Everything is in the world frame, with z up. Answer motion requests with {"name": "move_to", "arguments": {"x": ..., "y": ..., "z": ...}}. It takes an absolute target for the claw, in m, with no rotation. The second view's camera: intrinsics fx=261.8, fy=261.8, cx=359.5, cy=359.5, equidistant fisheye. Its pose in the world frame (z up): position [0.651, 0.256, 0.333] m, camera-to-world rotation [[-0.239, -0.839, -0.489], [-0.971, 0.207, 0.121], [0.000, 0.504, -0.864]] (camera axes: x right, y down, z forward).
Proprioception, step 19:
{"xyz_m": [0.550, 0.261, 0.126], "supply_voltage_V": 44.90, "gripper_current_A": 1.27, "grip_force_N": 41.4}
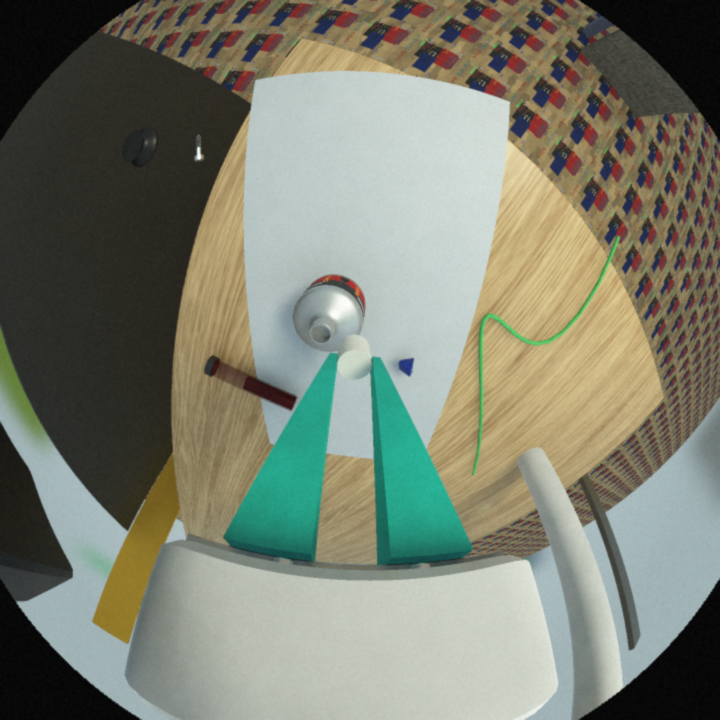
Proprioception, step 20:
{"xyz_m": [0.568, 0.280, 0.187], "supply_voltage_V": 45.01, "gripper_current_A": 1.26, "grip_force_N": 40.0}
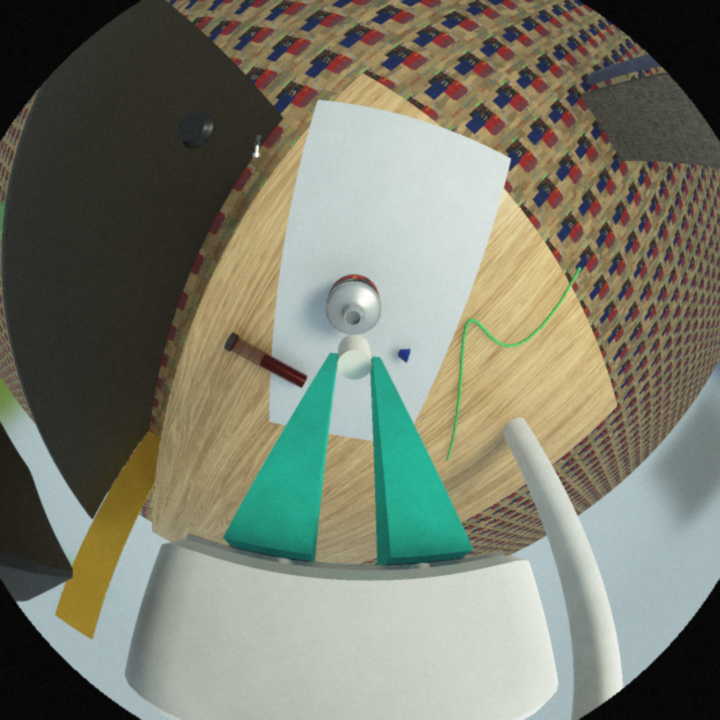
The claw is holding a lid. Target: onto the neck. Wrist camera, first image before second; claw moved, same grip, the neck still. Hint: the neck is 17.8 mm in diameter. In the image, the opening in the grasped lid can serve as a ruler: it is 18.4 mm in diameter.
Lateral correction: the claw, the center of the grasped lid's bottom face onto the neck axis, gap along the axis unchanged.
{"name": "move_to", "arguments": {"x": 0.564, "y": 0.283, "z": 0.187}}

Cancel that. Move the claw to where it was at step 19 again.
{"name": "move_to", "arguments": {"x": 0.550, "y": 0.261, "z": 0.126}}

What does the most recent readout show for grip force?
40.0 N
